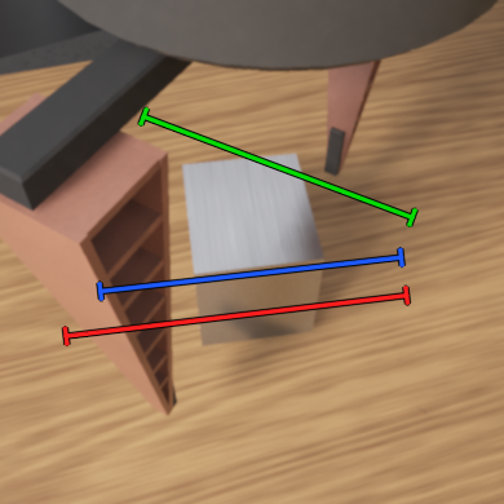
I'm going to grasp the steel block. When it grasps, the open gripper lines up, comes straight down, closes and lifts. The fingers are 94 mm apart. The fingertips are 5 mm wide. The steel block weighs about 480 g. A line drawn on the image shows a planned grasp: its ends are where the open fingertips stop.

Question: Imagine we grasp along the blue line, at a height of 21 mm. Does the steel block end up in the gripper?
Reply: Yes.
